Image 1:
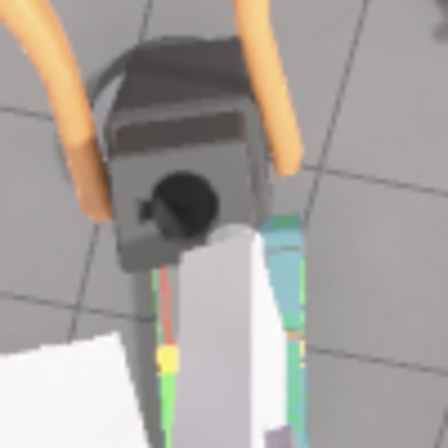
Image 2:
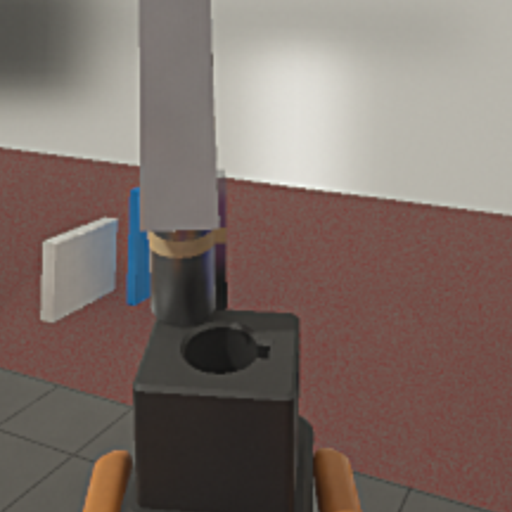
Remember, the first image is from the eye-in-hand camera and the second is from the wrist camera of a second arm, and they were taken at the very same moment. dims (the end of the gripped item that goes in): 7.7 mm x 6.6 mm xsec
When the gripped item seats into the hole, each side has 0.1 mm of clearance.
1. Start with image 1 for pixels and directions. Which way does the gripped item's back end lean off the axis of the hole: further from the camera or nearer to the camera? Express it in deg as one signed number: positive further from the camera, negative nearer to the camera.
0
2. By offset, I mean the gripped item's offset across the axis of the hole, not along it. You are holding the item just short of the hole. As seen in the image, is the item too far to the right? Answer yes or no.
Yes
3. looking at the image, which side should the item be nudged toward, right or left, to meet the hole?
left
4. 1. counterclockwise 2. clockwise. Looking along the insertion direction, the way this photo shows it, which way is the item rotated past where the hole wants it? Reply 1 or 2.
1
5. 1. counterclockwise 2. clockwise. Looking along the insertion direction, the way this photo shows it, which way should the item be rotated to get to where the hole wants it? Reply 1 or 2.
2
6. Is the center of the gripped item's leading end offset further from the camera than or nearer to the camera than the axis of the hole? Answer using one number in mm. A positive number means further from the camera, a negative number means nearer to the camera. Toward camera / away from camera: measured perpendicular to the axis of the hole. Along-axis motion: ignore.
4.6
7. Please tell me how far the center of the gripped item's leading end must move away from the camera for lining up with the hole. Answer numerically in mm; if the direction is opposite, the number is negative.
-4.6
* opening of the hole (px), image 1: (182, 207)
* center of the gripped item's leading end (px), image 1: (233, 254)
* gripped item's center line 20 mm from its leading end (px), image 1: (232, 332)
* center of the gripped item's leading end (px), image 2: (183, 306)
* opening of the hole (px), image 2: (221, 346)
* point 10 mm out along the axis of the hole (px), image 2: (220, 248)
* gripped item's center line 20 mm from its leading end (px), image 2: (179, 119)
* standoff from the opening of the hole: 0.2 mm
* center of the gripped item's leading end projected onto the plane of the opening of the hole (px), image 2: (183, 308)
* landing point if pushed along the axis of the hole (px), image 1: (233, 254)
